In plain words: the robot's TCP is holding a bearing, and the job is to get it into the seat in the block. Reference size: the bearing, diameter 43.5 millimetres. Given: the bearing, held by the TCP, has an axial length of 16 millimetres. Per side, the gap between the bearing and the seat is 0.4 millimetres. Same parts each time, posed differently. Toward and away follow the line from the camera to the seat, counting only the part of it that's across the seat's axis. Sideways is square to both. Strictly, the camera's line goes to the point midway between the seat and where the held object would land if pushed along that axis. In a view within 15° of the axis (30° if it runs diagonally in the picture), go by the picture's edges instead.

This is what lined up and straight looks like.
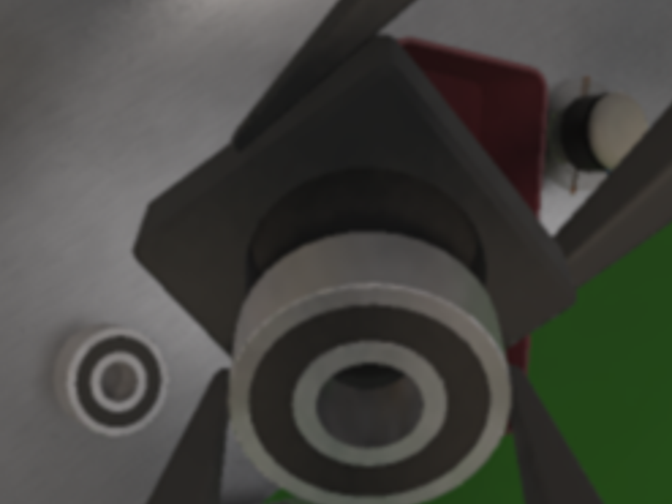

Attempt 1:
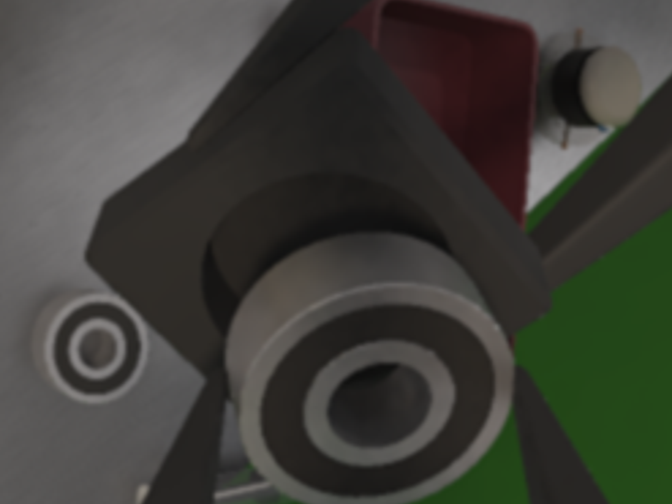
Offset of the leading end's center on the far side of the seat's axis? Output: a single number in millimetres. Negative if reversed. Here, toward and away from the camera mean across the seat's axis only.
3.3
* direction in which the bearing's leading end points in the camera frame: [-0.22, -0.36, 0.91]

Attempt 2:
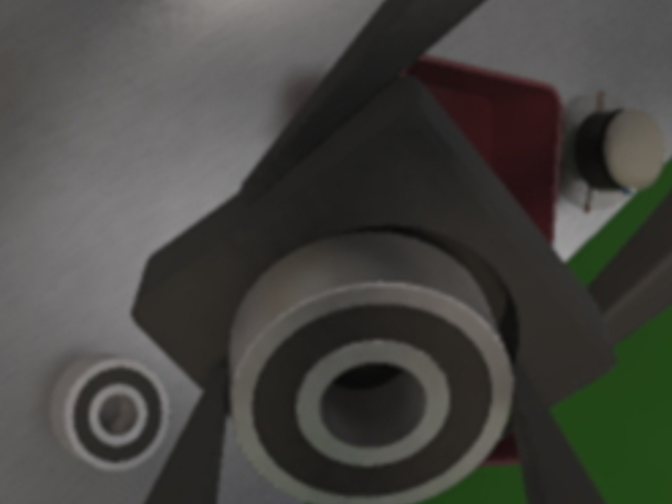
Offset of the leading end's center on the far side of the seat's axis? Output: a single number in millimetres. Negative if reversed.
-0.4
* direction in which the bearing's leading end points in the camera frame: [-0.11, -0.35, 0.93]

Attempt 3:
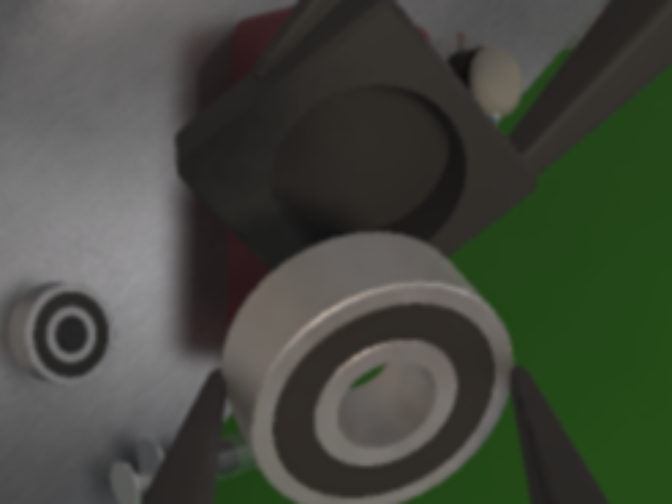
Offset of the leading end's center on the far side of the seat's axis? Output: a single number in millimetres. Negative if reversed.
-9.2
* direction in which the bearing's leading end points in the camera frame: [-0.37, -0.36, 0.85]

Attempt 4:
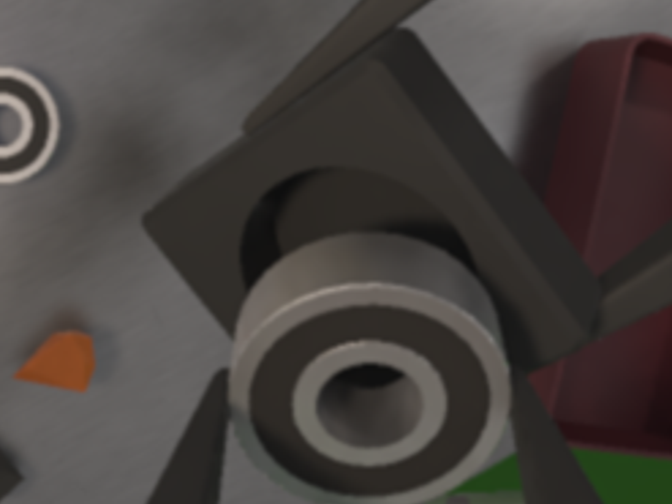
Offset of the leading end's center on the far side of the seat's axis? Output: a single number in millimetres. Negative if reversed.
1.5
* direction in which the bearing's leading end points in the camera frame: [-0.02, -0.36, 0.93]

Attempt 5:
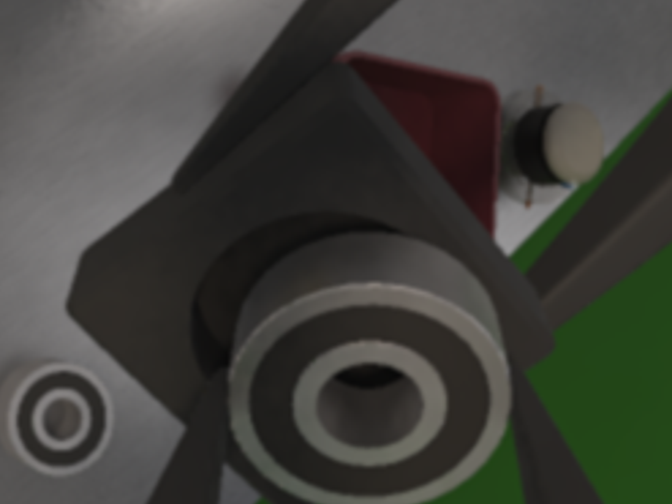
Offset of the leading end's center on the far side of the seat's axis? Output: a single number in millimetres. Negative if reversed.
2.7
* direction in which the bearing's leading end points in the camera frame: [-0.02, -0.36, 0.93]

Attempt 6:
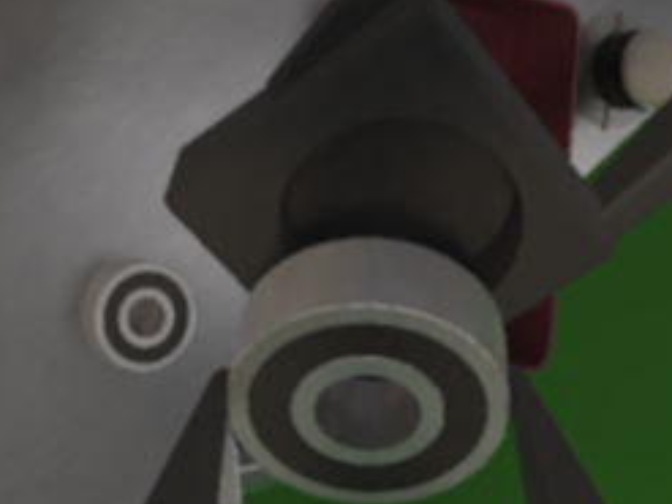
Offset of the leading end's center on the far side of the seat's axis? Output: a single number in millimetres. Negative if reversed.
7.1
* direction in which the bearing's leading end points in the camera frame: [0.03, -0.49, 0.87]
